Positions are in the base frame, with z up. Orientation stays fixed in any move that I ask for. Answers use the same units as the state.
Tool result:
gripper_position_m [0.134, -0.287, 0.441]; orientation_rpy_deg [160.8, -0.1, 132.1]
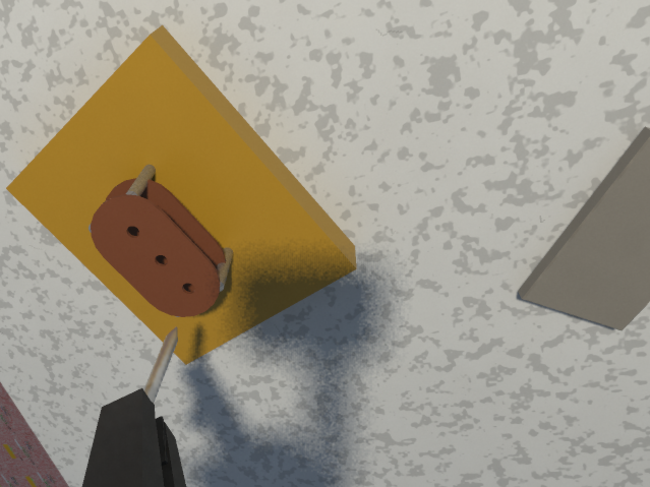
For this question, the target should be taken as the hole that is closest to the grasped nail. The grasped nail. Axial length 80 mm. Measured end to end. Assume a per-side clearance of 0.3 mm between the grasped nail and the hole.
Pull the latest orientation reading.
[160.8, -0.1, 132.1]
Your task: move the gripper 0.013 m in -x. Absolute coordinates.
[0.121, -0.287, 0.441]
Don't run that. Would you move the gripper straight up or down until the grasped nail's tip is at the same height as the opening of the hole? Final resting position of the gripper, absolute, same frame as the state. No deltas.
[0.134, -0.287, 0.413]
